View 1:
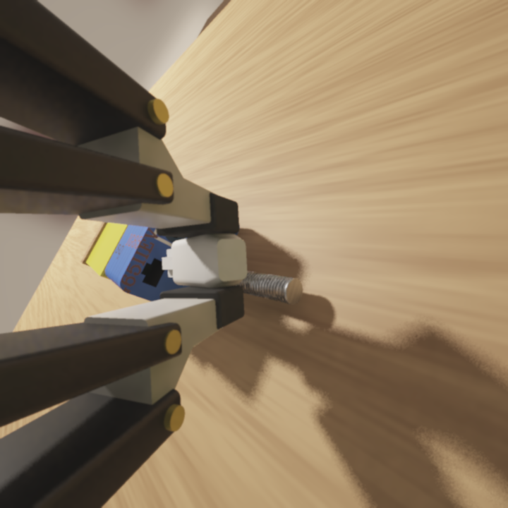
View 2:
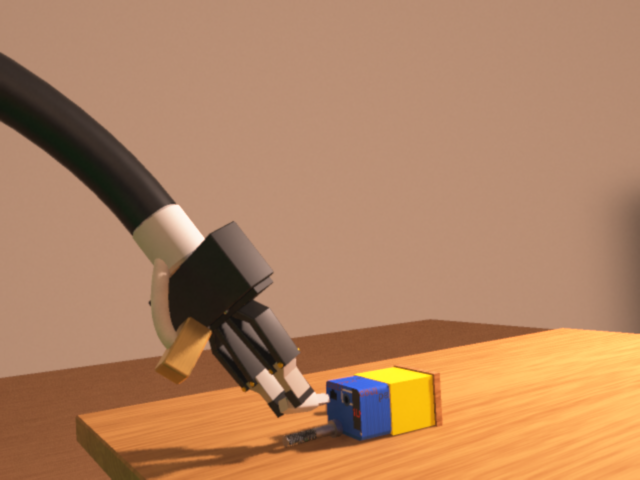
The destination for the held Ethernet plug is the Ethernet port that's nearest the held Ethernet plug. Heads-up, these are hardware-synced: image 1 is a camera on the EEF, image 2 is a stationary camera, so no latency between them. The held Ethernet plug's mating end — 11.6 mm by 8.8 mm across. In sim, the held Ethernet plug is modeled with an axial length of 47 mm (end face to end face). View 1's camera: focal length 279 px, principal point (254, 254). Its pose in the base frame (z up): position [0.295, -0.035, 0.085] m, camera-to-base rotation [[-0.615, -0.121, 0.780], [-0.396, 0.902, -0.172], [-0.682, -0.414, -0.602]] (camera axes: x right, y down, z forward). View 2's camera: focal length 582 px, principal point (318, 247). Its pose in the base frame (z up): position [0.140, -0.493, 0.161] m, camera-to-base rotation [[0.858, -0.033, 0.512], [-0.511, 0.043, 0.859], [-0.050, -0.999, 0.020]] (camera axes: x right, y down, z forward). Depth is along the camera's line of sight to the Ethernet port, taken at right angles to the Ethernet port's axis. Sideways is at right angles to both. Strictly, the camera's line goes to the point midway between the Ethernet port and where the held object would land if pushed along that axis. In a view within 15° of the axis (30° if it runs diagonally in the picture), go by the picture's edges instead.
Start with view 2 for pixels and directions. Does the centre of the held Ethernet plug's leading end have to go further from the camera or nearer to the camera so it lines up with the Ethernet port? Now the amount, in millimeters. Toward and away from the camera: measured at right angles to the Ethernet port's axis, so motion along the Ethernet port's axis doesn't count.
7 mm further
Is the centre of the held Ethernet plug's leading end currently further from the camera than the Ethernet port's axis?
no
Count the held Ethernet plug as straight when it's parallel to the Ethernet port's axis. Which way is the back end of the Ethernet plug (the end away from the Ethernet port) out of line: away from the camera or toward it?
Toward it
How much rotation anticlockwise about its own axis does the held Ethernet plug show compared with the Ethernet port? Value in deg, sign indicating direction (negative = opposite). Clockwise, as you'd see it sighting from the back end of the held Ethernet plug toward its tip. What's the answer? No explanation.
26.8
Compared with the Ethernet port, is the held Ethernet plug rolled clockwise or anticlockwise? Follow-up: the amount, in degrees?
26.8° anticlockwise
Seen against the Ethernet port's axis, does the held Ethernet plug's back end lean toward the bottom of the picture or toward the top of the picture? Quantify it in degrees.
3.1° up
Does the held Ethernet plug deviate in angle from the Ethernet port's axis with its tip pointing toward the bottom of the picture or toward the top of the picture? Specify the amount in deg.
3.1° down
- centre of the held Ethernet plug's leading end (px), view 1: (174, 262)
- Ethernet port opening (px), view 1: (155, 272)
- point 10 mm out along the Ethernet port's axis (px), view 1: (162, 276)
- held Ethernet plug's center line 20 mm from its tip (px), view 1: (194, 261)
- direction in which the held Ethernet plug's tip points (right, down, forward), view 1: [-0.60, 0.05, 0.80]
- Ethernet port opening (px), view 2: (333, 395)
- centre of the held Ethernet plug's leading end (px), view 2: (325, 400)
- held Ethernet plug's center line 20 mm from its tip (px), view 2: (307, 402)
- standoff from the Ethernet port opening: 13 mm
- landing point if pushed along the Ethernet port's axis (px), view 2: (337, 397)
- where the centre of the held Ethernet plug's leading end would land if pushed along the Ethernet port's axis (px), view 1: (163, 258)
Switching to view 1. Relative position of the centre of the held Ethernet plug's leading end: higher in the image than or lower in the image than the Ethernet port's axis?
higher
